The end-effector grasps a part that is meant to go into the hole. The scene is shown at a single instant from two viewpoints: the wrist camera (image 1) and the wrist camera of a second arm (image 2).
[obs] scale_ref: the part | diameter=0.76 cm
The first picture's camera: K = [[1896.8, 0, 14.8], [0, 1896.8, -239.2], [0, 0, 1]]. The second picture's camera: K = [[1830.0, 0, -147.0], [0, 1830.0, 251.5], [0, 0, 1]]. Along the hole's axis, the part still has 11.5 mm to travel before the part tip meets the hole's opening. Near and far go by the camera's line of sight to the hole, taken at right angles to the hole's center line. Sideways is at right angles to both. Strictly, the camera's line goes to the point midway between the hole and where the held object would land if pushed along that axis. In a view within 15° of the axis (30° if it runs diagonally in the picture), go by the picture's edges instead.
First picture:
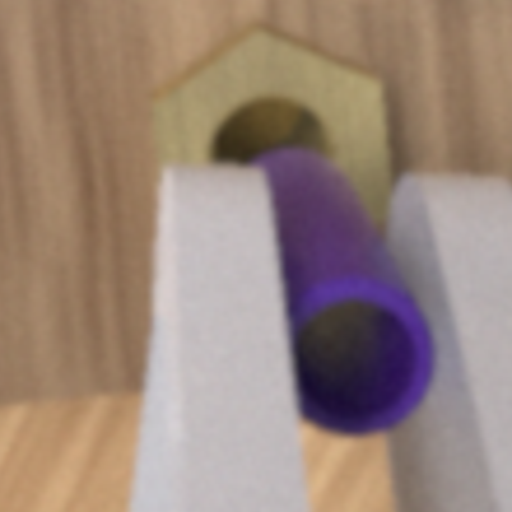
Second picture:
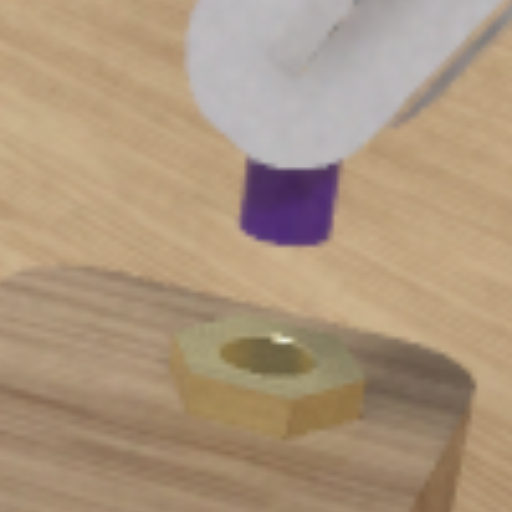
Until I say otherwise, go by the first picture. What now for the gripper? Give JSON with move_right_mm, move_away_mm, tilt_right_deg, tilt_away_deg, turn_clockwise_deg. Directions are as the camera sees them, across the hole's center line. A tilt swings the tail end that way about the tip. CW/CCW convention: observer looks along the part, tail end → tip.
{"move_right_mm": 0.1, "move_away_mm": 0.1, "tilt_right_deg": 0, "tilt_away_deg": 0, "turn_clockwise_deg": 0}
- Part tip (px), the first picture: (293, 212)
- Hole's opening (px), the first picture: (273, 160)
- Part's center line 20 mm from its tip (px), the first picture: (344, 335)
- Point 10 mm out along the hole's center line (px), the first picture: (292, 205)
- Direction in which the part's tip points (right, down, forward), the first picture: [0.02, -0.06, 1.00]
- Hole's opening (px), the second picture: (267, 354)
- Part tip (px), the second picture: (284, 229)
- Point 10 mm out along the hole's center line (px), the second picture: (282, 246)
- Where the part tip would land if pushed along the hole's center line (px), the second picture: (266, 355)
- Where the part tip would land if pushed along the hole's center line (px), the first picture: (271, 159)
